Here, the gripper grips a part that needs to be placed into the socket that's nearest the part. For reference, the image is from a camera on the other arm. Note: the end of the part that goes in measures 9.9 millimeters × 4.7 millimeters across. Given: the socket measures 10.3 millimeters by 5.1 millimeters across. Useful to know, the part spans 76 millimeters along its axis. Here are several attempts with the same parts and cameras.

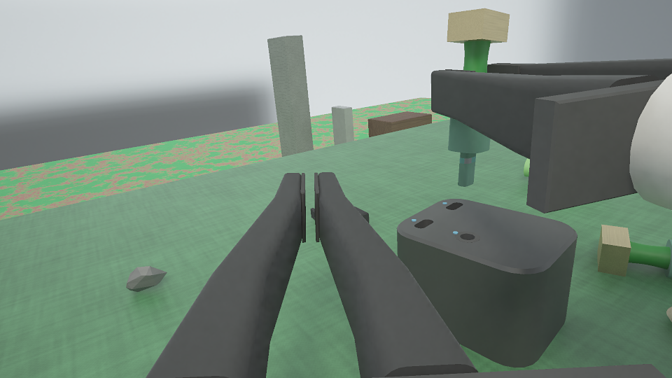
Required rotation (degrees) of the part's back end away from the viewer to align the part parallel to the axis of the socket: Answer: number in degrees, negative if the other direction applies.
-4
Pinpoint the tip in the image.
(465, 184)

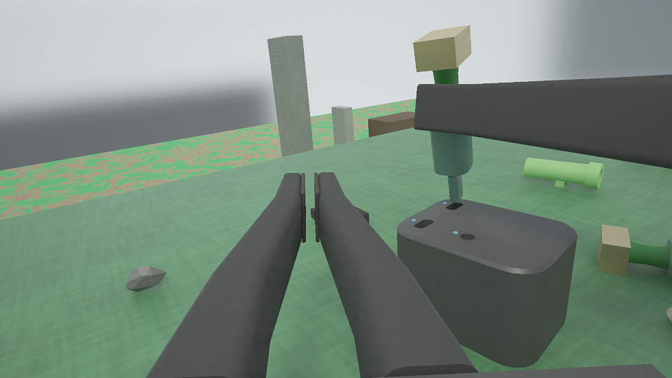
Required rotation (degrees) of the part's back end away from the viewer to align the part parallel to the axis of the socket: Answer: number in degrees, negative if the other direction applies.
9
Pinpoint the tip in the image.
(456, 198)

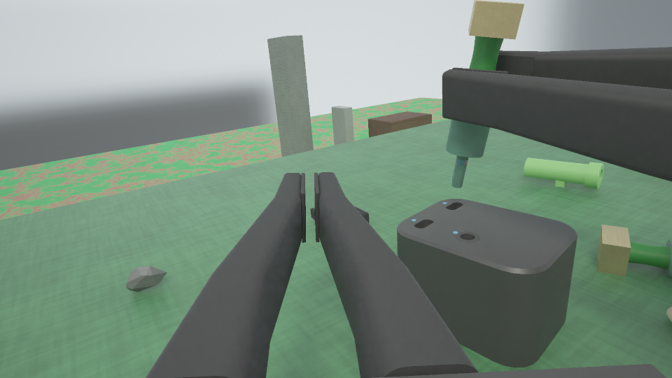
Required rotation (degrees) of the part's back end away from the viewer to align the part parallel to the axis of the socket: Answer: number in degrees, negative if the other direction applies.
6
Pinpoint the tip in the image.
(456, 183)

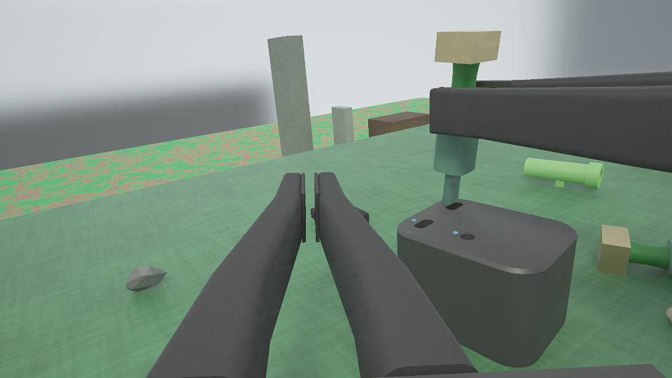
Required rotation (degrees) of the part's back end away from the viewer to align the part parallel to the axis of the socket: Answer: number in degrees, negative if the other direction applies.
2
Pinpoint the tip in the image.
(450, 201)

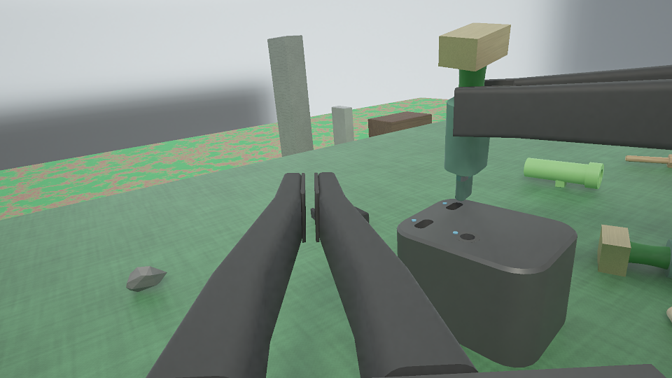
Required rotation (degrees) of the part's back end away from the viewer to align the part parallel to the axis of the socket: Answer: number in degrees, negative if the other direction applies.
13
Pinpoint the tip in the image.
(463, 196)
